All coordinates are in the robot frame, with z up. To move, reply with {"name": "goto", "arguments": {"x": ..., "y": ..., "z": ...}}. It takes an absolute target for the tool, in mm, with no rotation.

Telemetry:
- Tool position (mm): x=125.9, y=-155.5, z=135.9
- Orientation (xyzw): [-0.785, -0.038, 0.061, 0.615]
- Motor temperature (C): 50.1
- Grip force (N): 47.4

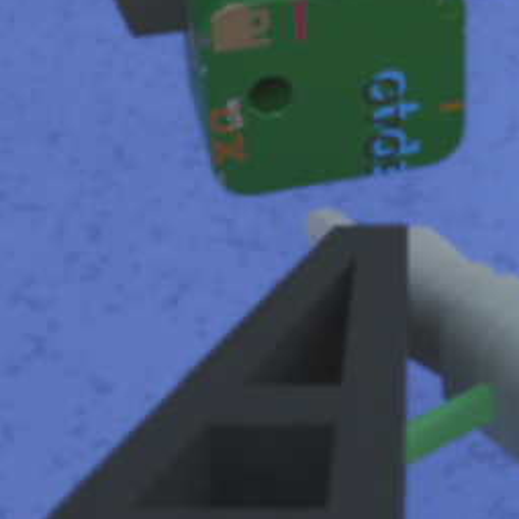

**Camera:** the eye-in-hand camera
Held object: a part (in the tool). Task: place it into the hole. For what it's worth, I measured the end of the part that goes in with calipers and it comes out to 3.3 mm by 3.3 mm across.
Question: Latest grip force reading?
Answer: 47.4 N

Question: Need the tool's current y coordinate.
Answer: -155.5 mm
